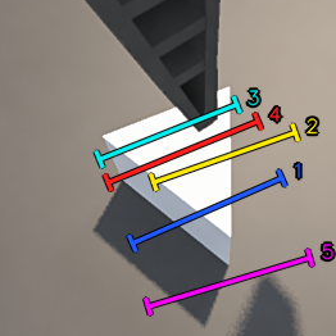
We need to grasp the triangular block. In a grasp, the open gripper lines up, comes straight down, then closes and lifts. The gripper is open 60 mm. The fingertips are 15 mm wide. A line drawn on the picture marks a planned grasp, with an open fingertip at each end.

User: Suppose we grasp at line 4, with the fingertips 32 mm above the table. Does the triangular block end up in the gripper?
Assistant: Yes.
